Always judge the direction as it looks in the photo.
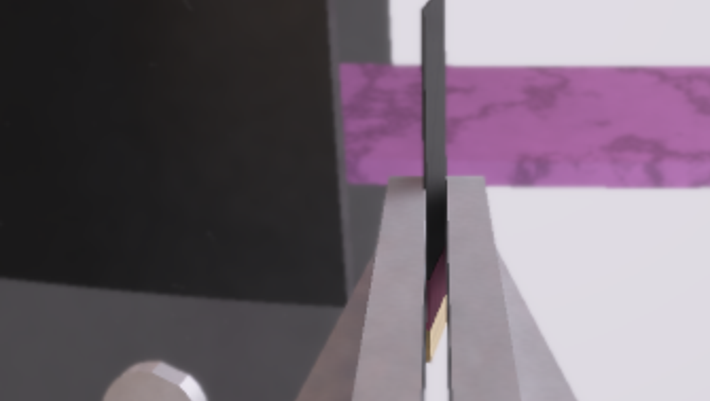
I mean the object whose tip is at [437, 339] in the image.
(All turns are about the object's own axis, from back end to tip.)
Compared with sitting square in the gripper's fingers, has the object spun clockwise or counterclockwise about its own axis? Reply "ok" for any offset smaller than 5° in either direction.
clockwise
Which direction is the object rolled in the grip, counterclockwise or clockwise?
clockwise
